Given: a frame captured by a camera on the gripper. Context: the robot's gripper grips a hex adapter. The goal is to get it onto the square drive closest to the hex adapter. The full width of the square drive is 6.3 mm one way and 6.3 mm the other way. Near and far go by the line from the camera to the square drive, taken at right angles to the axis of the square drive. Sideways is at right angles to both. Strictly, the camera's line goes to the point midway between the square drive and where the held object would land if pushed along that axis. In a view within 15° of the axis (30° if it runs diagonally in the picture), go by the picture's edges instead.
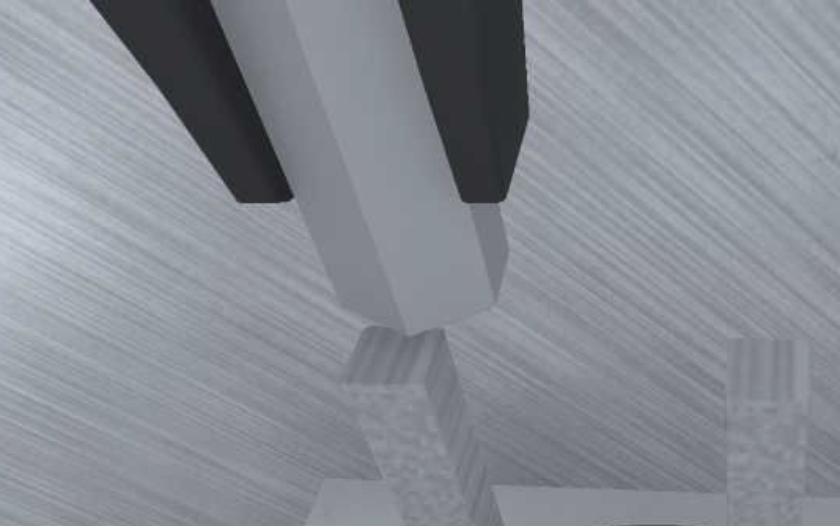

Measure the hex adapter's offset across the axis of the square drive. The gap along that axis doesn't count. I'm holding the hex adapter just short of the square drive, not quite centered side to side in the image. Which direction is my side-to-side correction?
Leftward.
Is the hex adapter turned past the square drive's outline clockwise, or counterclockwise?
counterclockwise
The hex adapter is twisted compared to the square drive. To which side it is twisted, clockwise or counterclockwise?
Counterclockwise
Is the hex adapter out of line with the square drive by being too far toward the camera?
No
